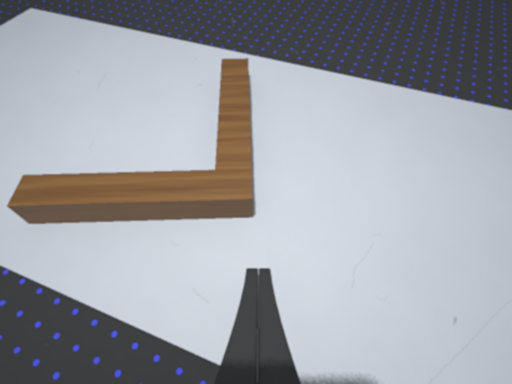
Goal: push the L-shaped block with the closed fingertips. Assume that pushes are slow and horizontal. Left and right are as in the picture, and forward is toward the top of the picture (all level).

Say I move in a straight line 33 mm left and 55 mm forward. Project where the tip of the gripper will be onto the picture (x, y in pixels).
(202, 185)

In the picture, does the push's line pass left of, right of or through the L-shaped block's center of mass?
Through it

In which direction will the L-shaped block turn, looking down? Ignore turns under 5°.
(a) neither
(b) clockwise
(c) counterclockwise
a
